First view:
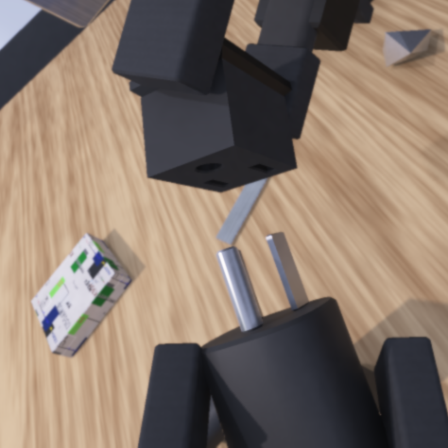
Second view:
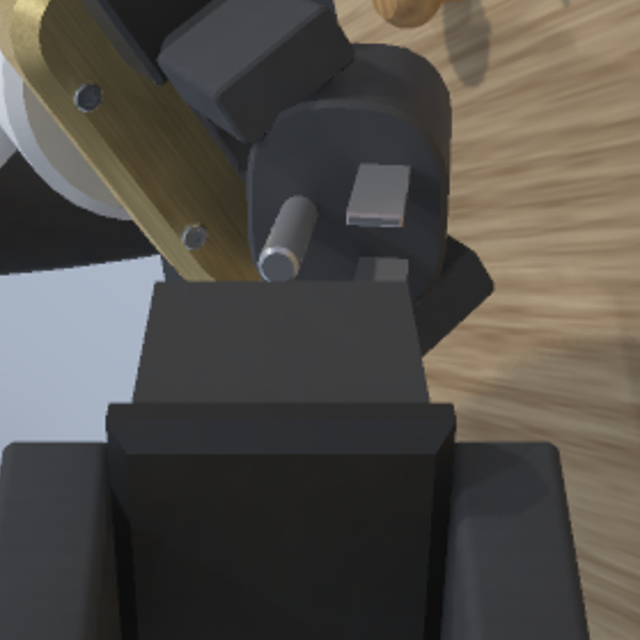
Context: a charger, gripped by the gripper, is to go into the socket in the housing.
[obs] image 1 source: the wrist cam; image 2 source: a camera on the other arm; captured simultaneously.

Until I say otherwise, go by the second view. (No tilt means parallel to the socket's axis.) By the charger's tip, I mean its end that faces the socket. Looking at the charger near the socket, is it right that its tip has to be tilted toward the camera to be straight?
No
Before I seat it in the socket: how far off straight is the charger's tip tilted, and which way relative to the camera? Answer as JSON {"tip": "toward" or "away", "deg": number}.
{"tip": "toward", "deg": 8}
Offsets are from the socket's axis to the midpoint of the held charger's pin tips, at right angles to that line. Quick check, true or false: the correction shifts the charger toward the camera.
False
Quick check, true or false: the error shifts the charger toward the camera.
True
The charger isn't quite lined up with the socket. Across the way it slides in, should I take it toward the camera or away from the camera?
away
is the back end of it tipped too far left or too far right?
right
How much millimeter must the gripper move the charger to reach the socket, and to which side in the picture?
5.5 mm to the left
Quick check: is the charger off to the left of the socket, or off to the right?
It's off to the right.
